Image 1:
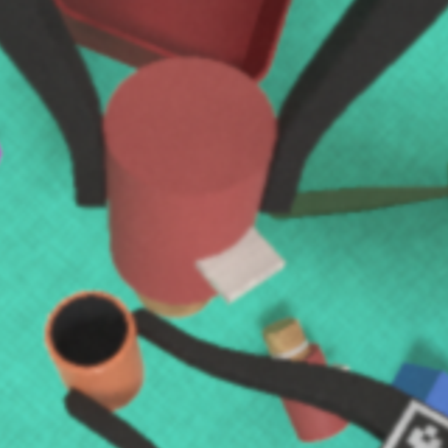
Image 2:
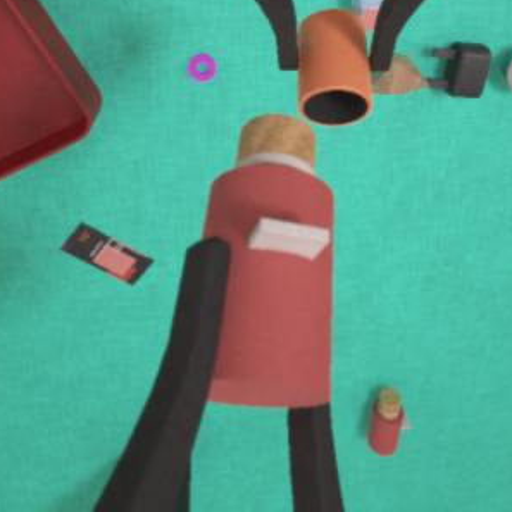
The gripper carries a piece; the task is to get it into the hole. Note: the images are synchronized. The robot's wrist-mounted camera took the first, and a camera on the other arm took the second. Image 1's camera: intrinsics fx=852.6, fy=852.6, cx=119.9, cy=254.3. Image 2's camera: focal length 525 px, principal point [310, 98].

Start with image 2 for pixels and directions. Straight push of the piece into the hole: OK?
Not yet. Swing the piece's rear end 3 degrees to the right and 5 degrees away from the viewer, pivoting on its tip. Shift the piece 15 mm to the right and 16 mm away from the viewer. Then guide it straight in.
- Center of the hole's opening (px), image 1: [88, 330]
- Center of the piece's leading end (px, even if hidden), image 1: [174, 281]
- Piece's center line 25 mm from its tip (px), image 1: [179, 223]
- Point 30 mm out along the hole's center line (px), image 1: [68, 272]
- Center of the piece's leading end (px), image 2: [278, 135]
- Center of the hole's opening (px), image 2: [335, 108]
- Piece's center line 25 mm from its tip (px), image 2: [269, 229]
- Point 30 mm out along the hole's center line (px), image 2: [339, 205]
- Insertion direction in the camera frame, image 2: [-0.01, -0.84, 0.55]
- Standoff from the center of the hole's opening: 18 mm
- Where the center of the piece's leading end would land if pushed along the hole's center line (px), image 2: [279, 77]
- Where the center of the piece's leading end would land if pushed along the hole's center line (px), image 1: [178, 314]
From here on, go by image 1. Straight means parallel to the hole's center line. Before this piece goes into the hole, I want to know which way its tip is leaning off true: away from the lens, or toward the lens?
Away from the lens
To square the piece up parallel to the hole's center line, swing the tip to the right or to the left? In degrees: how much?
Right, 6 degrees
